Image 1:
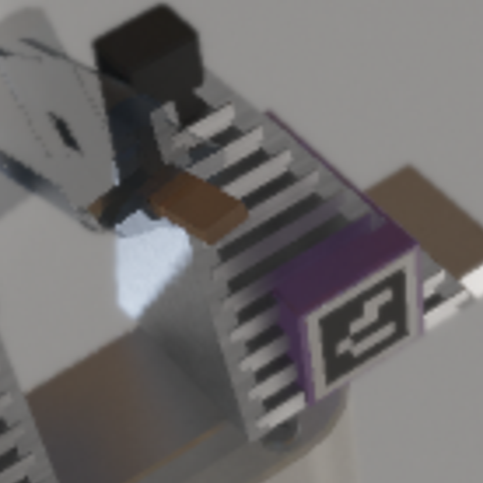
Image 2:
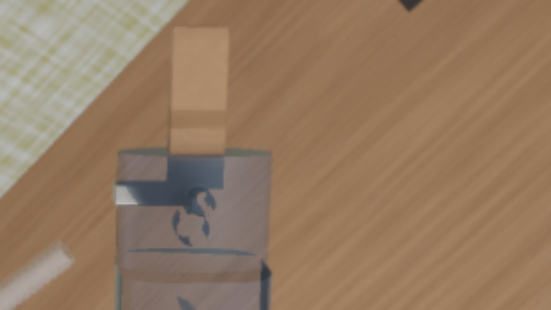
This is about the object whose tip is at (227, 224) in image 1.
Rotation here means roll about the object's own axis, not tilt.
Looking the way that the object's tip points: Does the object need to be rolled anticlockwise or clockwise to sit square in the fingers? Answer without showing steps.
anticlockwise
